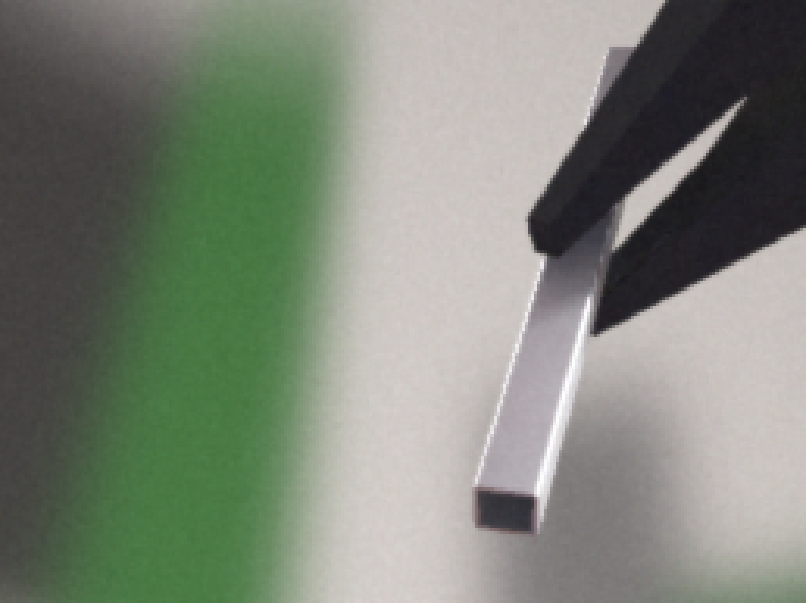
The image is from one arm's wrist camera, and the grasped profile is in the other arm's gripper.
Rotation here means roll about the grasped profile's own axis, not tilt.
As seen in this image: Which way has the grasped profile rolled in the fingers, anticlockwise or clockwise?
clockwise
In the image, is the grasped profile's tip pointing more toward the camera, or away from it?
toward
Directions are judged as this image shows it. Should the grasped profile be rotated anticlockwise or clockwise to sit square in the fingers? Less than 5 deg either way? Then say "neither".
anticlockwise
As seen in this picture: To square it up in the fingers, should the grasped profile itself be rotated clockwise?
no
